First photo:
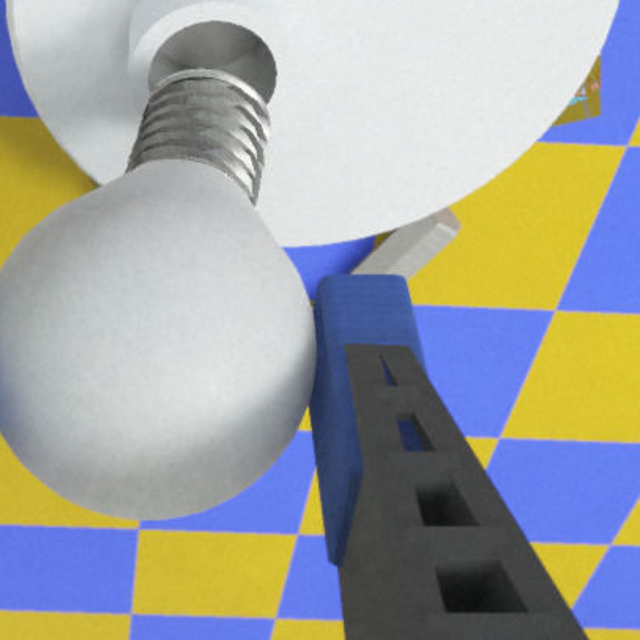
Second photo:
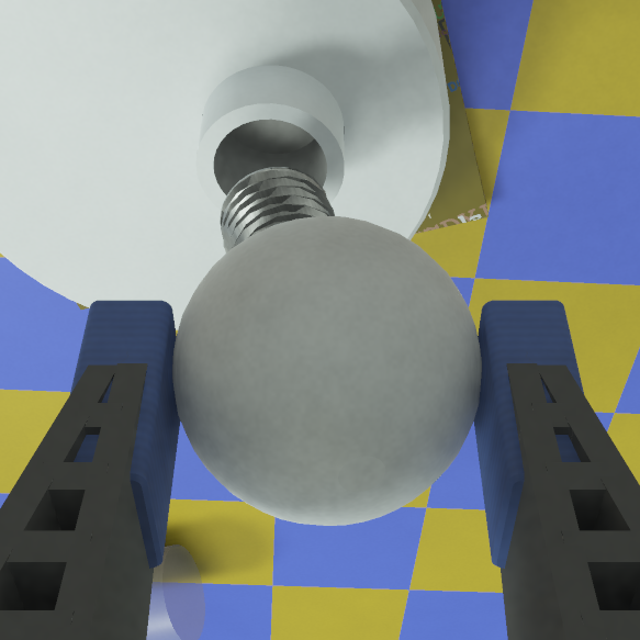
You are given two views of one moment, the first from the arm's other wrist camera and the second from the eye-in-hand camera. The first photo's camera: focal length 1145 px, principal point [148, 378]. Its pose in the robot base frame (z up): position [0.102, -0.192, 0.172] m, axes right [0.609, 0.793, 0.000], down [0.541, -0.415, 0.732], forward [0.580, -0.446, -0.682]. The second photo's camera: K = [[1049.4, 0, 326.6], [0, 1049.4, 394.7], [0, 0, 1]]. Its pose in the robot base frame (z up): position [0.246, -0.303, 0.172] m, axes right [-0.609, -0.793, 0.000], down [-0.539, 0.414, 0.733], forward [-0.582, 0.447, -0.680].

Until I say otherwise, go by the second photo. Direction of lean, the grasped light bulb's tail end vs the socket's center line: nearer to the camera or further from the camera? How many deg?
Nearer, 8.9°

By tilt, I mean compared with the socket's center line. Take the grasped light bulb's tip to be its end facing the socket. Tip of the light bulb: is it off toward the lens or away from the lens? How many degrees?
Away from the lens, 8.9°

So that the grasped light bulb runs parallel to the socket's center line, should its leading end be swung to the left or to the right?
Right

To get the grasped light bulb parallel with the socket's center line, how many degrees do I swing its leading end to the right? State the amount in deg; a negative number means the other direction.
11.1

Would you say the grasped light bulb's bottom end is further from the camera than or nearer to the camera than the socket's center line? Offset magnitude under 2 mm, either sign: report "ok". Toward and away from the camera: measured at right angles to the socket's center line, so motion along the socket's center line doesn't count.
ok
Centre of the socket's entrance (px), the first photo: [212, 79]
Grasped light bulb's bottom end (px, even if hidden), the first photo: [209, 117]
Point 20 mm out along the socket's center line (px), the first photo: [218, 167]
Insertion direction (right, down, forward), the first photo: [0.00, -0.73, 0.68]
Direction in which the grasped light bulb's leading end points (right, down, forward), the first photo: [0.20, -0.80, 0.56]
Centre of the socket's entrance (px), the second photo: [270, 168]
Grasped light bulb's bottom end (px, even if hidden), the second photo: [274, 215]
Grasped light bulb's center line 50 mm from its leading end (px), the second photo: [347, 431]
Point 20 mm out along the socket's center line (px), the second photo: [265, 251]
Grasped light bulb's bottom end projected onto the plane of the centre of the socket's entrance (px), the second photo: [276, 174]
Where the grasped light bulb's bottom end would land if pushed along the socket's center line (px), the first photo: [206, 72]
